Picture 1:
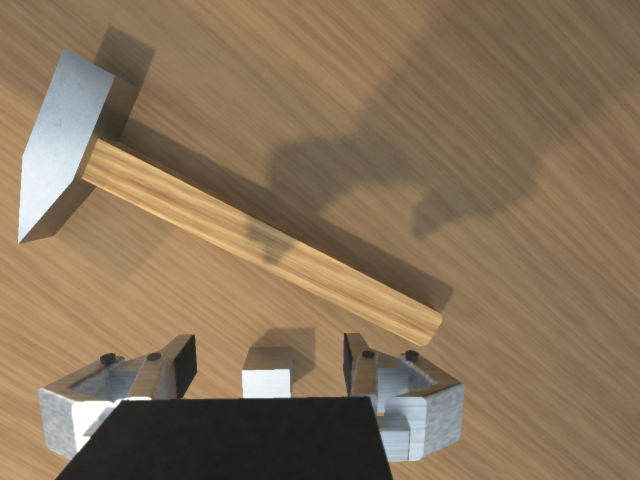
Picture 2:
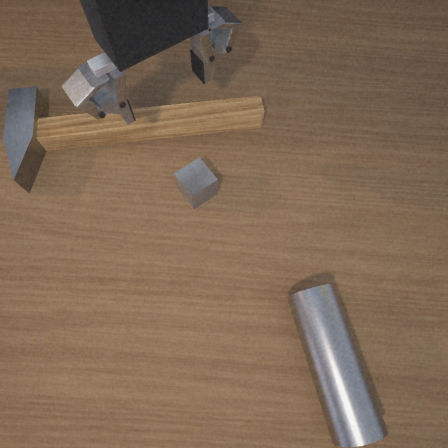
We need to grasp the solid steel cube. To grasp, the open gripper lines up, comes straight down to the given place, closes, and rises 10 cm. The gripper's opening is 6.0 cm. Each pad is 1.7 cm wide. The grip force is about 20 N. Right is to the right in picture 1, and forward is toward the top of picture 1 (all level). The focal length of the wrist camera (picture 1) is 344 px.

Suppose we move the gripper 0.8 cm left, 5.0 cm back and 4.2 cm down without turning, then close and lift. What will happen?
The fingers miss it, and close on air.

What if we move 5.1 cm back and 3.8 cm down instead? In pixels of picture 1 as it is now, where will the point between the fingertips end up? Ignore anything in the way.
(280, 405)

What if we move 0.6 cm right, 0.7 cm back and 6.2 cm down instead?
(292, 311)

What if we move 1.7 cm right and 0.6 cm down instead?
(311, 344)

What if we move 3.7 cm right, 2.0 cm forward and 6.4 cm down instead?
(345, 265)
